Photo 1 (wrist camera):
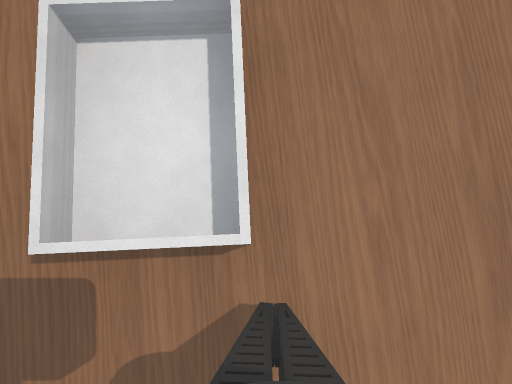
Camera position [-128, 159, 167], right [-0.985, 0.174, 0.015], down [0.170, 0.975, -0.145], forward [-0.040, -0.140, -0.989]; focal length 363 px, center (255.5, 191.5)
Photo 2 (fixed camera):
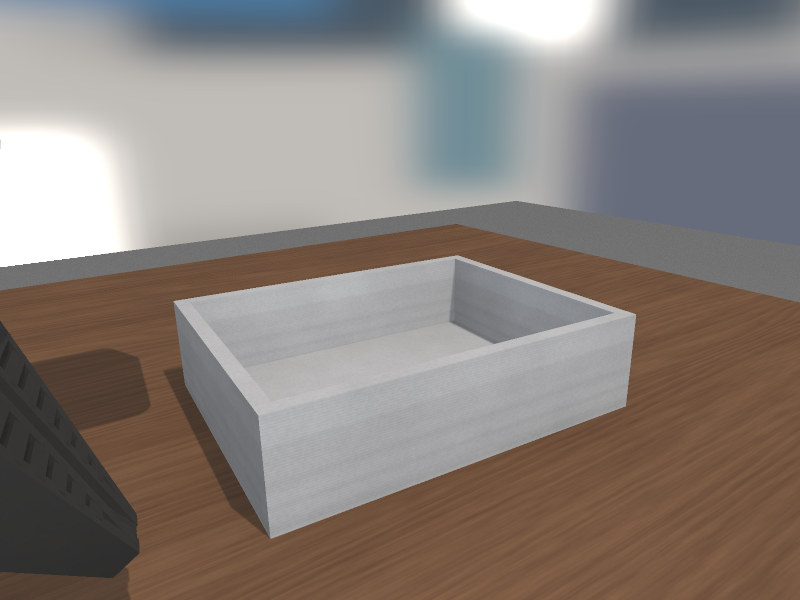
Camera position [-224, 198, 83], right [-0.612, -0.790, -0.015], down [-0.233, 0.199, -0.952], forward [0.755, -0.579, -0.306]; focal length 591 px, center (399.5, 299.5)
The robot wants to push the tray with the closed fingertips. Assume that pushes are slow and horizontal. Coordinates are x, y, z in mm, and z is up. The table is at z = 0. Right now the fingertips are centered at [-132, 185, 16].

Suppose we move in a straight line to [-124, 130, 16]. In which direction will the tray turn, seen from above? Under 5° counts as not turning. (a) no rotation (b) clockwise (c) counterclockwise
c

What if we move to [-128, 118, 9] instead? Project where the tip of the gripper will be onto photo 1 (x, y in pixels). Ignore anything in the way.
[235, 153]
